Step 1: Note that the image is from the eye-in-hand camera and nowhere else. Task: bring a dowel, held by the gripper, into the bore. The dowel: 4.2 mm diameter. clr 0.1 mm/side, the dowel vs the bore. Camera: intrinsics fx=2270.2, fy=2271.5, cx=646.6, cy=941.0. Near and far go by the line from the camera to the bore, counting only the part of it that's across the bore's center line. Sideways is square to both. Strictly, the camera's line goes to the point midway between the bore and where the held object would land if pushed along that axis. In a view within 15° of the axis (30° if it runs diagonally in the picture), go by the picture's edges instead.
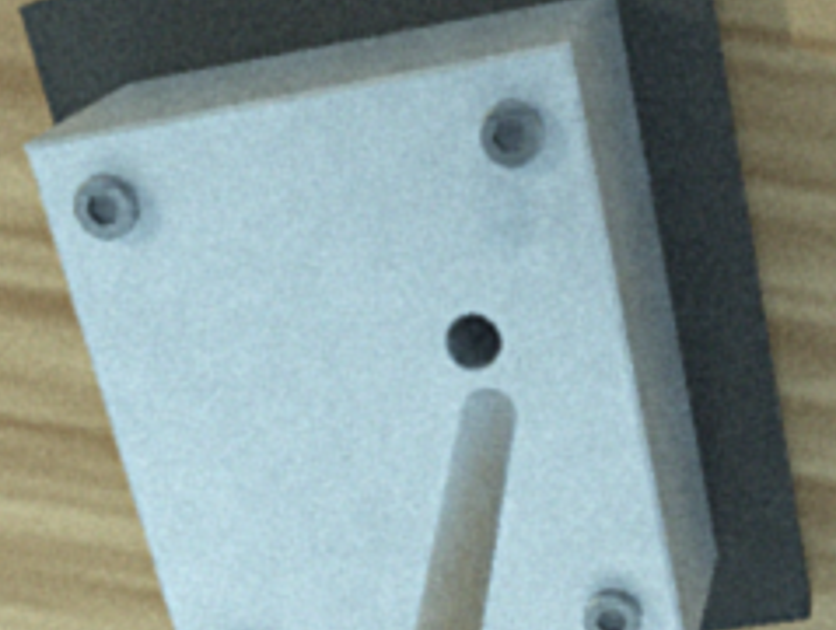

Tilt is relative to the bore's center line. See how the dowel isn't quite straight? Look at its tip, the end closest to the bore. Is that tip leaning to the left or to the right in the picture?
Left
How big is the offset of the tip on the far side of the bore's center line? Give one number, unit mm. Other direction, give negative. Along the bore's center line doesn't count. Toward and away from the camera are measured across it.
+0.2
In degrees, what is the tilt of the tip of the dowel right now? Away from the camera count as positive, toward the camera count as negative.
-2°
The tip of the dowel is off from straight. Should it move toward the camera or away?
away
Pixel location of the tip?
(488, 414)
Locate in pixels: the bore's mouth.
(473, 342)
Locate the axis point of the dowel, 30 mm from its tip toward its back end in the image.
(454, 598)
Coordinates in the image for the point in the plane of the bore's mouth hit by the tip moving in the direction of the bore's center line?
(513, 372)
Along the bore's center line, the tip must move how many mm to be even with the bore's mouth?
11.2 mm
